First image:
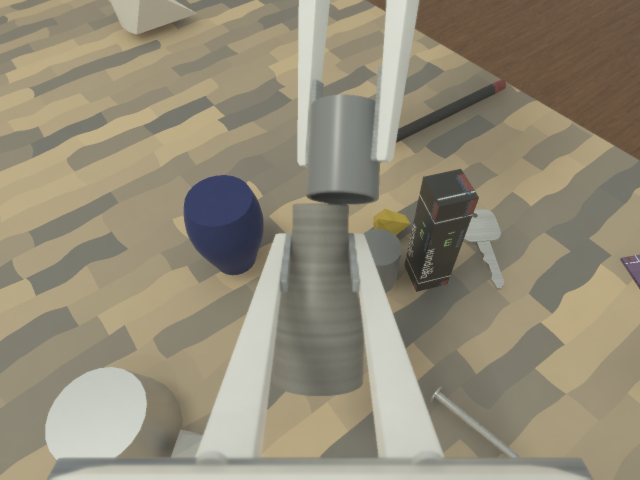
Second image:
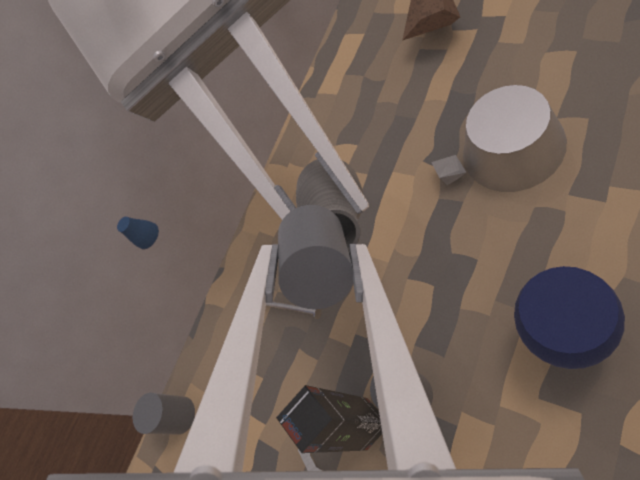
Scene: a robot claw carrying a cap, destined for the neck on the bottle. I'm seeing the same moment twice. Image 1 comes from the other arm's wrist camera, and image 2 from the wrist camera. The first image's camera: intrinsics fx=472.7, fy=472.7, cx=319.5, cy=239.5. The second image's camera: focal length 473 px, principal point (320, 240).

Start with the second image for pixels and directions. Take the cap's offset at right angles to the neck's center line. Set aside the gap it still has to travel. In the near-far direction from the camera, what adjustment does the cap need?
Move it farther from the camera.
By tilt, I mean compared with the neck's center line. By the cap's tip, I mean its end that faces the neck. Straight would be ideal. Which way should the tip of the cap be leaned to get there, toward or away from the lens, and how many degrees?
Away from the lens, 6.8°
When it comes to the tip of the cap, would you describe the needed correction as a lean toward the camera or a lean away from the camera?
Away
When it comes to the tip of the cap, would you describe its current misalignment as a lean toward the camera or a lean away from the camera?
Toward
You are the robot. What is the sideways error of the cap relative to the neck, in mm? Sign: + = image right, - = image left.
-9.7 mm
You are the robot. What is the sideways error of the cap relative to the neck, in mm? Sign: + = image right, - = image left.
-9.7 mm
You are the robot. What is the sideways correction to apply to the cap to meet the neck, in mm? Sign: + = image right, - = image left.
+9.7 mm
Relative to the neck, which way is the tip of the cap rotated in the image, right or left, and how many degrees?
Left, 2.3 degrees
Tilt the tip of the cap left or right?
Right
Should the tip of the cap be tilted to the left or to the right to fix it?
The tip should be tilted to the right.
